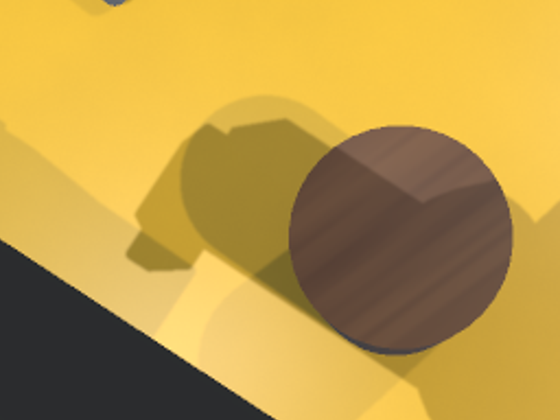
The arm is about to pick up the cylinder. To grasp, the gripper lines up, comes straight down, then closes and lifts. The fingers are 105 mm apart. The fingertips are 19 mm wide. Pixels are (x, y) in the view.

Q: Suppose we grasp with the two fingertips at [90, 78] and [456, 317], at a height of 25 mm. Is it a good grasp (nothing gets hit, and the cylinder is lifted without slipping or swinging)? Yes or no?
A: No
